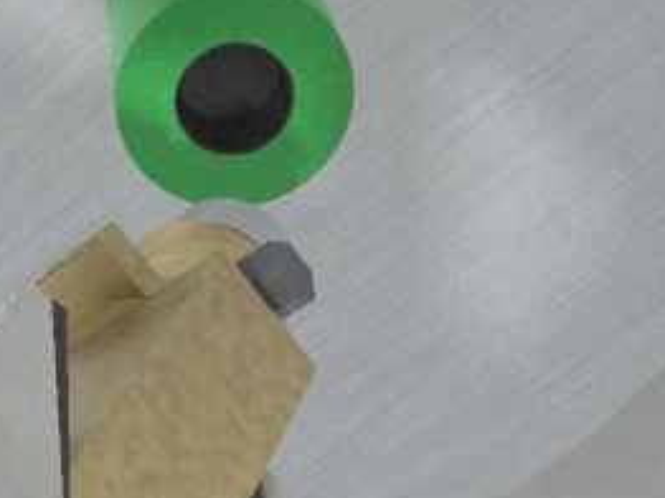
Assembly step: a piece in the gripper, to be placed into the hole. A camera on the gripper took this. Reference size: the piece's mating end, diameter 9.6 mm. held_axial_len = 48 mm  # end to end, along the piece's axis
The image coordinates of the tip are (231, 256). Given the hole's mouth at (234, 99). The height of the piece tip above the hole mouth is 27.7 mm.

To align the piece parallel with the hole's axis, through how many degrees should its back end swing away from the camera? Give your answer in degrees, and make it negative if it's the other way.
8

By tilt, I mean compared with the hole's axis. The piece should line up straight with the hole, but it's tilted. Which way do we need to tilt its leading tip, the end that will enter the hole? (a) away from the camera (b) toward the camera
b
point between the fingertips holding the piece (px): (47, 480)
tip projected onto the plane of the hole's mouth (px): (201, 110)

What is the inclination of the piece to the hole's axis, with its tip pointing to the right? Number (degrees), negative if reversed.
20

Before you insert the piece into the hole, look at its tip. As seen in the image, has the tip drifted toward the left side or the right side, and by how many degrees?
The right side, 20 degrees
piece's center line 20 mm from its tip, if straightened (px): (262, 403)
